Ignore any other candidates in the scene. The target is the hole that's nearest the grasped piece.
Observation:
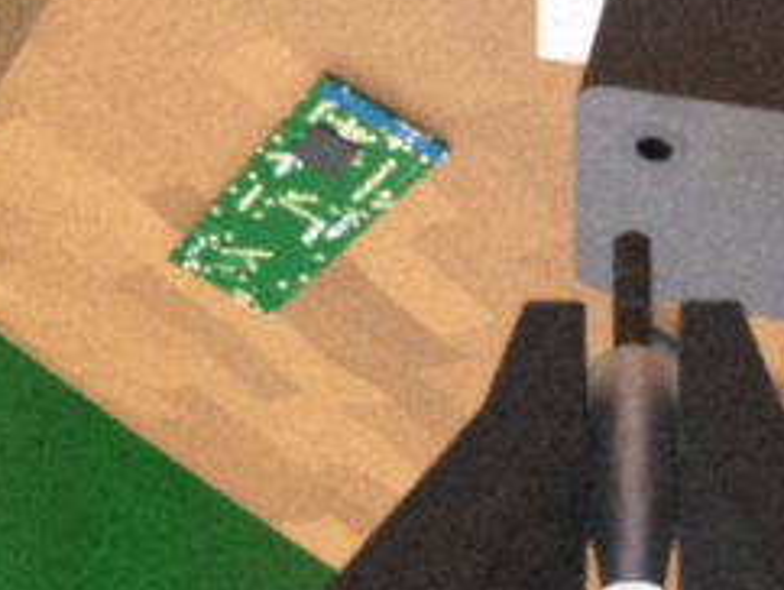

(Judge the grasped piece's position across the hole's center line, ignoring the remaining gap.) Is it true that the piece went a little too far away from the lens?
No
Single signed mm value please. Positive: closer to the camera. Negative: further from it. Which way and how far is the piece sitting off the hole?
1.1
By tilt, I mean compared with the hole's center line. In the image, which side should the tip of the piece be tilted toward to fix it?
Right
